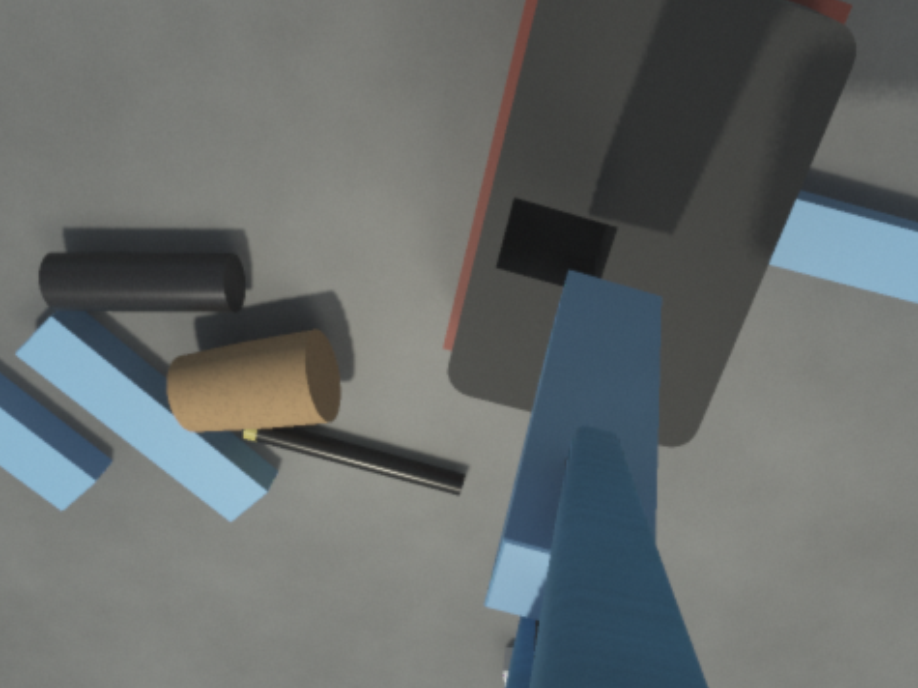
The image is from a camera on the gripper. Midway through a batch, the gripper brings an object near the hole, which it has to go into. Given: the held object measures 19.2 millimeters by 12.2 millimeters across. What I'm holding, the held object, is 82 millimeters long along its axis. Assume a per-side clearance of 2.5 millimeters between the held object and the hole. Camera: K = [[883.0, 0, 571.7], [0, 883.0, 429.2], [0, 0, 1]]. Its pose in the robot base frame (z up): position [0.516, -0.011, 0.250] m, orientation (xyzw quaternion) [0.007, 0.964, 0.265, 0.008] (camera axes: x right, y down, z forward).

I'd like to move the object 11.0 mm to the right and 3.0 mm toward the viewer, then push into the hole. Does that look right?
No. That move goes the wrong way. Tilt the object's rear end 5 degrees to the right and 3 degrees toward the viewer, pivoting on its tip. Move the object 11.0 mm to the left and 3.0 mm toward the viewer. Then guide it straight in.
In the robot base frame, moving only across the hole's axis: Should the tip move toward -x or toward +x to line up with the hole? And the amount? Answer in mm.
+x, 11.0 mm
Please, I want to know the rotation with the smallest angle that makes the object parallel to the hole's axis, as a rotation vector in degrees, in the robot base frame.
[3, -5, 0]
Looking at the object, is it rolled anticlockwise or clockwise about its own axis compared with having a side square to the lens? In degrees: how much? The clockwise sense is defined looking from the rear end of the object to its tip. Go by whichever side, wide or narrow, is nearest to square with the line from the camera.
clockwise, 9 degrees
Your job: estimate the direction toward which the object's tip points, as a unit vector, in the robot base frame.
[-0.08, -0.05, -1.00]
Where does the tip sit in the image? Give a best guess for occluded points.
(606, 308)
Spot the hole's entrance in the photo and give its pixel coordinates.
(556, 247)
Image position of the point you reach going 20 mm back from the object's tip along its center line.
(600, 356)
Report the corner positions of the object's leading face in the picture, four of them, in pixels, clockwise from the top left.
(569, 268), (661, 295), (643, 347), (553, 321)
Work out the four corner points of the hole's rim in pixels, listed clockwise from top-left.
(513, 197), (618, 227), (595, 295), (495, 267)
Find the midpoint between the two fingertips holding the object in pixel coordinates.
(572, 503)
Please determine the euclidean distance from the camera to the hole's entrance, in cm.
20.6 cm
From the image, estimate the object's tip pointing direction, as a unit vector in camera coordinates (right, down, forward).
[0.09, -0.55, 0.83]
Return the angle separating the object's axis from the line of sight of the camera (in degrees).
26 degrees
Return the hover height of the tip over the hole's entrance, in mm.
28.0 mm
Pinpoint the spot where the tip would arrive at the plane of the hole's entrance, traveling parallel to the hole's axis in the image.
(604, 260)
